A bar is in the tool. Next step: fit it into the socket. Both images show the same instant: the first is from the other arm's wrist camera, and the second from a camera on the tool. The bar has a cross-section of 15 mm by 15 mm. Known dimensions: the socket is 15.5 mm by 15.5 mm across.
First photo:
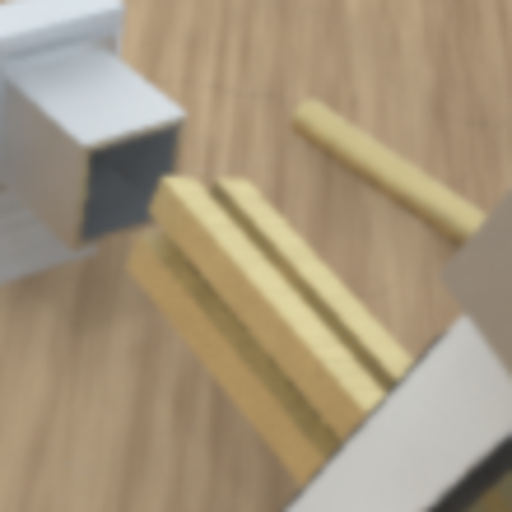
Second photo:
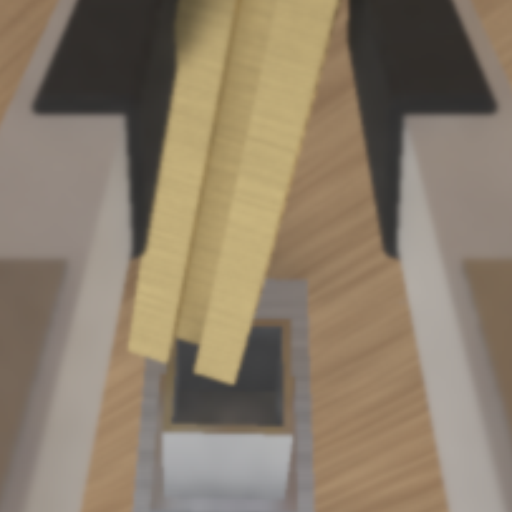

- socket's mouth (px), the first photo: [129, 184]
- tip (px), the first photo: [185, 223]
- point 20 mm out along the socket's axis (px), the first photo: [210, 255]
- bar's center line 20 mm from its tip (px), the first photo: [256, 305]
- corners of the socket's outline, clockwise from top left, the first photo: [90, 150], [178, 124], [165, 215], [80, 242]
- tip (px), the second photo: [196, 321]
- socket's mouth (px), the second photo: [229, 373]
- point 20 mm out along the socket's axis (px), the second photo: [232, 297]
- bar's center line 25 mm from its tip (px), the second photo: [220, 211]
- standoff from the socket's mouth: 8.2 mm
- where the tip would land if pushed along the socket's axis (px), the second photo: [196, 351]
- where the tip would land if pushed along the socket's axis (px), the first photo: [153, 195]
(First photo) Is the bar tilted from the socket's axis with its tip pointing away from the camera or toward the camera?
away
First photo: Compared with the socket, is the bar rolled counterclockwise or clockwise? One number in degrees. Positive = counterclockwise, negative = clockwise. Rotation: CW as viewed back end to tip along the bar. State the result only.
-14
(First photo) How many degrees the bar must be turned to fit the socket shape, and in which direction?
14° counterclockwise
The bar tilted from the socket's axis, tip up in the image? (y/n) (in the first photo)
yes
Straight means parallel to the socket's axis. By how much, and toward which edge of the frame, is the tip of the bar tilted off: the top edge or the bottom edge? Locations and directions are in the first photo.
6° toward the top edge
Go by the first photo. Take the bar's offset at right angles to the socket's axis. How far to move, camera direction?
5.7 mm toward the camera.
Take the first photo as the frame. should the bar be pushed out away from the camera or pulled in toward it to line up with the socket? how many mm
pulled in toward the camera, 5.7 mm
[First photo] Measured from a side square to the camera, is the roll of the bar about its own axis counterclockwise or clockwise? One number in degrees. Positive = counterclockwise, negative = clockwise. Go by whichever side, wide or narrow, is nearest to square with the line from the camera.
36
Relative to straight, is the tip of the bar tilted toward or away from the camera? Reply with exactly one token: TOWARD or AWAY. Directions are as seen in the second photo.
TOWARD
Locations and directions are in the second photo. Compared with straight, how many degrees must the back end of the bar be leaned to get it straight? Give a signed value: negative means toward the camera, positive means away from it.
-2°
